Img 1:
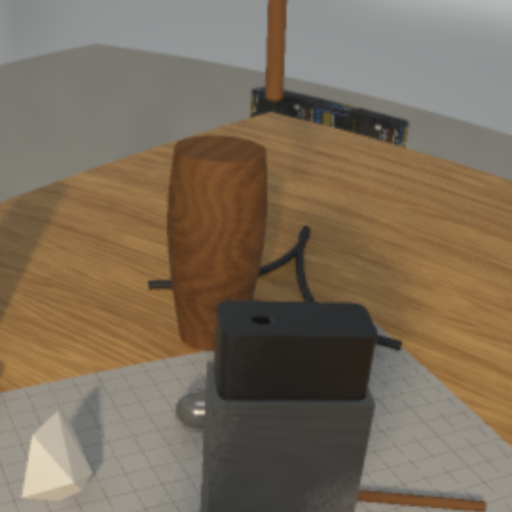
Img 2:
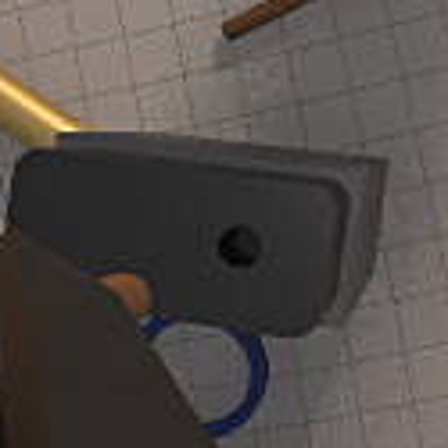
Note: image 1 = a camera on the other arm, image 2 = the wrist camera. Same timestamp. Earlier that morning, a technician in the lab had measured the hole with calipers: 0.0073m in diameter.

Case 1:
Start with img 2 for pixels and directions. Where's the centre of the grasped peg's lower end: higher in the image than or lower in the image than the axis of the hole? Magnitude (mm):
Higher, 2.3 mm
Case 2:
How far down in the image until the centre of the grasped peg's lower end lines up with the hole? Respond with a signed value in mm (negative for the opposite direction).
2.3
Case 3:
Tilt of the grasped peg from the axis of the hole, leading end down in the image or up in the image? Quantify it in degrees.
Hard to tell from this view: somewhere between 26° up and 6° down. A closer look or another angle would help.
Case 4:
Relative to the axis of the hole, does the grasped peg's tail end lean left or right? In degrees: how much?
Unclear from this view: probably between 20° left and 13° right. A closer look or another angle would help.
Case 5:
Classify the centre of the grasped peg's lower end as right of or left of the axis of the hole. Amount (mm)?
Right, 2.5 mm
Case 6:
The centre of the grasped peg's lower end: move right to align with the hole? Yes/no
No
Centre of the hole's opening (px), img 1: (261, 319)
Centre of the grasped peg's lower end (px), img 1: (273, 99)
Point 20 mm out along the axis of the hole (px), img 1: (265, 271)
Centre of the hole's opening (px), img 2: (239, 247)
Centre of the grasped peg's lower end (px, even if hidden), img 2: (124, 299)
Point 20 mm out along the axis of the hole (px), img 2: (217, 259)
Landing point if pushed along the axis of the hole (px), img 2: (253, 234)
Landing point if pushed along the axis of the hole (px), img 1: (256, 322)
